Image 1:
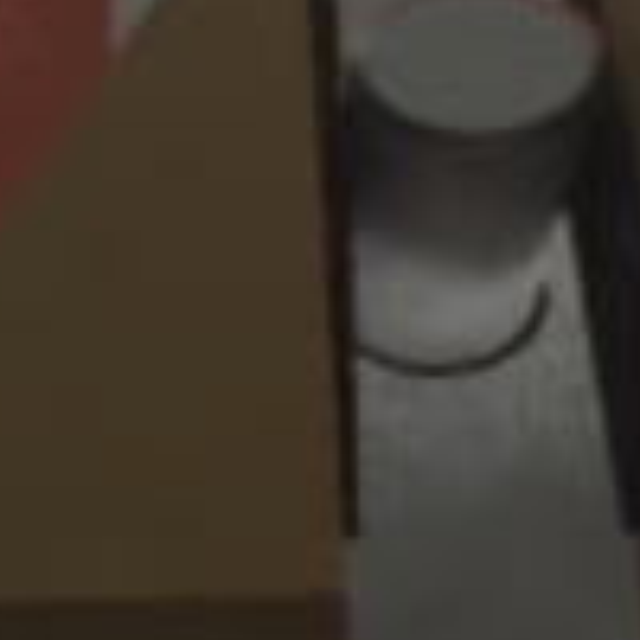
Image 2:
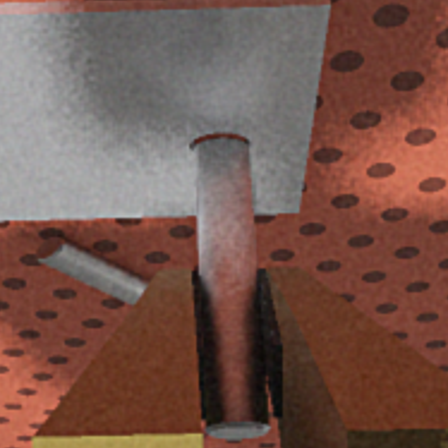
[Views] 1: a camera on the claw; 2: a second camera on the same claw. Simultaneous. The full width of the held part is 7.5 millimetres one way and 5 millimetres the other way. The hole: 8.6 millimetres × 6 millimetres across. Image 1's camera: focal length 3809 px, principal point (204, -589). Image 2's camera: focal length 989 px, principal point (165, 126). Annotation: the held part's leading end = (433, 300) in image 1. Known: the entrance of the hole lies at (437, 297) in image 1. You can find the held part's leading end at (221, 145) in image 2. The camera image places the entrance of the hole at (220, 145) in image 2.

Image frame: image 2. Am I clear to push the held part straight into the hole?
Yes. It's lined up and straight, so slide it straight in.
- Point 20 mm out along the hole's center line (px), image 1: (456, 196)
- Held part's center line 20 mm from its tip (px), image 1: (452, 199)
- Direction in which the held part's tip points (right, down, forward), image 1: [0.02, 0.39, 0.92]
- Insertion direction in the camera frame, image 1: [0.02, 0.39, 0.92]
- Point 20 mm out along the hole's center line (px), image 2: (227, 273)
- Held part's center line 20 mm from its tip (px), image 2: (228, 273)
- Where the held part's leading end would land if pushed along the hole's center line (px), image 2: (221, 144)
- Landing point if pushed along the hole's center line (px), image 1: (433, 301)
